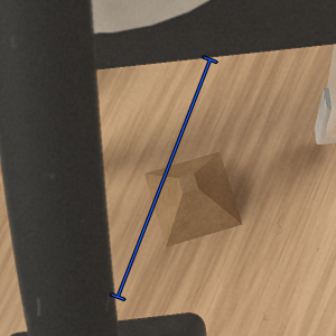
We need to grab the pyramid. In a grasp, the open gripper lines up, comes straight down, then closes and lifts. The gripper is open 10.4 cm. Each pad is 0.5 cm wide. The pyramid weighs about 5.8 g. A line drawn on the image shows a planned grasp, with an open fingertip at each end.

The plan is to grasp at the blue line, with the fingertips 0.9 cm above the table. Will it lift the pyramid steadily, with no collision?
No.
